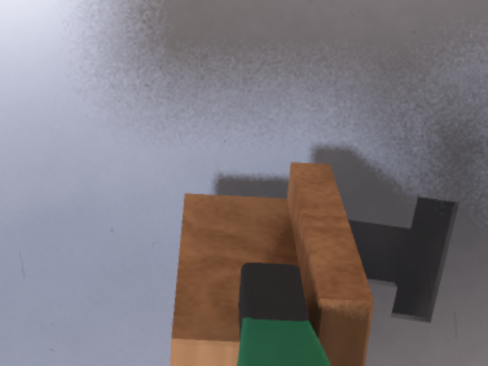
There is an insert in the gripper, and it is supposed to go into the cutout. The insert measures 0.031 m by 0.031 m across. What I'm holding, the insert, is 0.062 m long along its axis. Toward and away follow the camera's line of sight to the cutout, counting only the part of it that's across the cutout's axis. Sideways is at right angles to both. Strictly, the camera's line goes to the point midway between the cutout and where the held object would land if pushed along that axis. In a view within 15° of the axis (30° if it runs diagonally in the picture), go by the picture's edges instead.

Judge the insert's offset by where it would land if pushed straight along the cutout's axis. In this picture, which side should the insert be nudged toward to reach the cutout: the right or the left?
It should be nudged toward the right.
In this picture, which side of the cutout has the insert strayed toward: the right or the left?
It has strayed toward the left.
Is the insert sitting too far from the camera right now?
No
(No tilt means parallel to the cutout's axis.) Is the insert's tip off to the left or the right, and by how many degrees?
The right, 4.6°
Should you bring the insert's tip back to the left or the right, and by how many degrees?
The left, 4.6°
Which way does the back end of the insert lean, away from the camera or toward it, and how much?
Away from the camera, 5.9 degrees.
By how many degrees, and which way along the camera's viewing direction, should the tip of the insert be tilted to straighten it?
5.9° away from the camera
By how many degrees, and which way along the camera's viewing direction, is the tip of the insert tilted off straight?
5.9° toward the camera
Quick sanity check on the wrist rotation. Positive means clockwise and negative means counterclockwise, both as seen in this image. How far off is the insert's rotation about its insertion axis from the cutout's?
-5.7°
